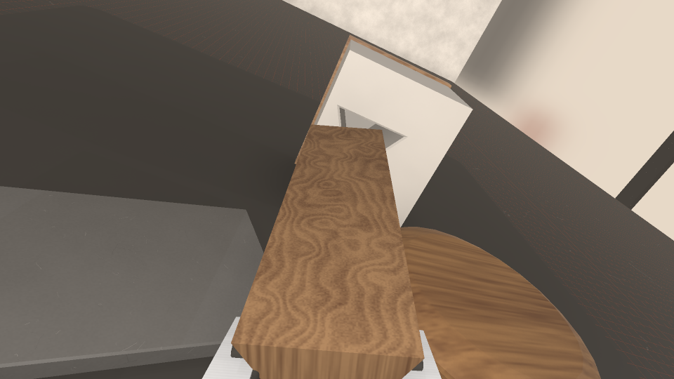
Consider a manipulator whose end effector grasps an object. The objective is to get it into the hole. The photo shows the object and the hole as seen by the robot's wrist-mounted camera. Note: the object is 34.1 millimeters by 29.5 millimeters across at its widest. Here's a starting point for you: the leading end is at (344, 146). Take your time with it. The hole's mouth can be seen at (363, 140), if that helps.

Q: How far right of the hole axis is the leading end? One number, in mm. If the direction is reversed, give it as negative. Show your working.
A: Leading end at (344, 146), hole at (363, 140)
Gap along the axis ≈ 14.6 mm
Pushed straight in, it lands at (345, 137)
Its miss has a component of 17.6 px left
Scale that way ≈ 1.91 px/mm
Offset = 17.6 / 1.91 = 9.2 mm
Final answer: -9.2
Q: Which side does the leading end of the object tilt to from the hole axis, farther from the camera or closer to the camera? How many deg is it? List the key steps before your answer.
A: If it were straight, the object would be seen about 20° from end-on
It's seen about 20° from end-on
Its back end leans 20 - 20 = 0°
Final answer: 0°
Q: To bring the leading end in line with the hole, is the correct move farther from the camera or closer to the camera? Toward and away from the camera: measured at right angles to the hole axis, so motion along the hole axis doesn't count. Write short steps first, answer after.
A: Leading end at (344, 146), hole at (363, 140)
Gap along the axis ≈ 14.6 mm
Pushed straight in, it lands at (345, 137)
Its miss has a component of 3.7 px closer to the camera
Scale that way ≈ 1.82 px/mm
Offset = 3.7 / 1.82 = 2.0 mm
Final answer: Farther
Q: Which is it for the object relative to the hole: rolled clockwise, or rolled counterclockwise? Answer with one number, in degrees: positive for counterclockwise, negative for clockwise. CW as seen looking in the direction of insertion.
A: 21
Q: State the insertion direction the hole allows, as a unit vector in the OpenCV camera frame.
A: [0.03, -0.43, 0.90]
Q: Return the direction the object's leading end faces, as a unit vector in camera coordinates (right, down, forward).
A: [0.04, -0.44, 0.90]
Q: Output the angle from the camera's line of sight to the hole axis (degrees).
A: 19
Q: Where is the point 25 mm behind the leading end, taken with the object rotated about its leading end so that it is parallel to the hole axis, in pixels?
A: (343, 165)
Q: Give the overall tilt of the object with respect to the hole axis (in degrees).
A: 1
